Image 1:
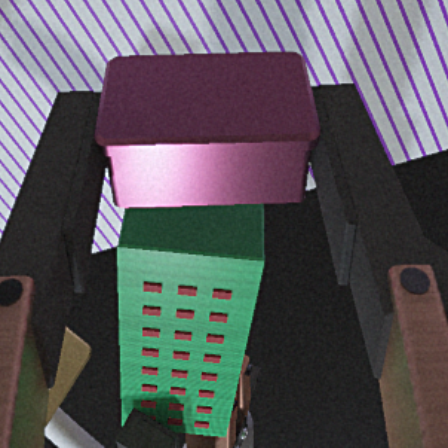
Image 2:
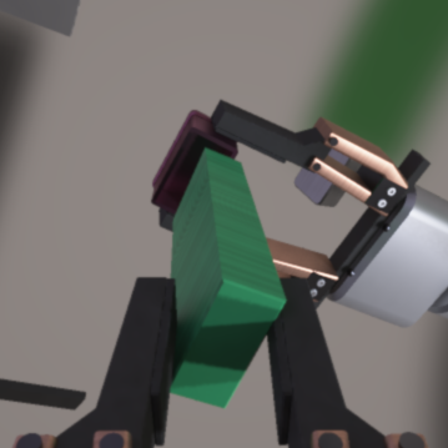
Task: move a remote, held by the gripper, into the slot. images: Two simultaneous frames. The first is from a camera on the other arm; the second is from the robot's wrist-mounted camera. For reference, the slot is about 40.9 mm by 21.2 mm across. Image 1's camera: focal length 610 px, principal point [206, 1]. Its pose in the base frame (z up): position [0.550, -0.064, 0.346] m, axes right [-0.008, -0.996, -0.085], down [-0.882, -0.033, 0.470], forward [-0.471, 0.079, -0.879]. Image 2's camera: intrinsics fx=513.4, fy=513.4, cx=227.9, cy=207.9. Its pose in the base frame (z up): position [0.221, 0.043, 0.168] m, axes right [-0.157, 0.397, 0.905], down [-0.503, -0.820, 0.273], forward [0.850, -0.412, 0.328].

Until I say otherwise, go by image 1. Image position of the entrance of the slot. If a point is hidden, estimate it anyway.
[208, 160]

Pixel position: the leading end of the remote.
[193, 222]

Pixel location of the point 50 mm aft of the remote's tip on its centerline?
[184, 320]

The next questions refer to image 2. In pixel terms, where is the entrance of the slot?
[193, 177]

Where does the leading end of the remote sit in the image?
[206, 190]

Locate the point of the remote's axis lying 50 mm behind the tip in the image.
[212, 240]

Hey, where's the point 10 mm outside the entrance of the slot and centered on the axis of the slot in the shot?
[193, 186]

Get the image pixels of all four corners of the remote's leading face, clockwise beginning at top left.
[205, 149], [239, 162], [207, 230], [175, 218]

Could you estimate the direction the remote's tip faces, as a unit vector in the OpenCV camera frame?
[-0.08, -0.39, 0.92]

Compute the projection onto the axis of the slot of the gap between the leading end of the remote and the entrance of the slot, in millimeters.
18.3 mm

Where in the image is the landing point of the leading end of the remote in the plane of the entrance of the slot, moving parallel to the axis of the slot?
[206, 174]

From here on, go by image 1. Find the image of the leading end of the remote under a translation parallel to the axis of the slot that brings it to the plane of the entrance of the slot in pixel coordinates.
[191, 177]

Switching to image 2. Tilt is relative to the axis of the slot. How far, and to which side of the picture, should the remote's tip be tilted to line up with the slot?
3° to the right

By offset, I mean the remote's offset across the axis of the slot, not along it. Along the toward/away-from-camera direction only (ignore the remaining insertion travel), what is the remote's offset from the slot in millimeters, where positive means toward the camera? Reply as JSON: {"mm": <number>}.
{"mm": 1.8}

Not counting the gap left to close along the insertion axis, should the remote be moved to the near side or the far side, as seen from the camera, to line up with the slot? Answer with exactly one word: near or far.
far

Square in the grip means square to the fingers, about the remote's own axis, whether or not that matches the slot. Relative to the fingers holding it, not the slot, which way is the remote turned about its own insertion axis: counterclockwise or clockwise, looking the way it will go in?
Clockwise

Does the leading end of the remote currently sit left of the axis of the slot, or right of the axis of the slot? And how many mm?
right, 6.3 mm

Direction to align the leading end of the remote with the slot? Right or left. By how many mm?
left, 6.3 mm

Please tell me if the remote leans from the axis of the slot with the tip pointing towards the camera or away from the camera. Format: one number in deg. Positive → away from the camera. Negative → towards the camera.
4

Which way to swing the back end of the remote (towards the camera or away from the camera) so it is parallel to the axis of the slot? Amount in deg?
away, 4 degrees

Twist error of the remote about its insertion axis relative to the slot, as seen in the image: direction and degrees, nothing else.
counterclockwise 5°

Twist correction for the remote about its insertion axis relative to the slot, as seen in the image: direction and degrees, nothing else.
clockwise 5°

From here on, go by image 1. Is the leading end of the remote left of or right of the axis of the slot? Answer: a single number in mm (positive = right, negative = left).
-4.4

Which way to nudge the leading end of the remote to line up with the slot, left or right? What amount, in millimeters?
right, 4.4 mm

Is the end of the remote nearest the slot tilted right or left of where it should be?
right

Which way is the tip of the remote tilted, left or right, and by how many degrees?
Right, 5 degrees
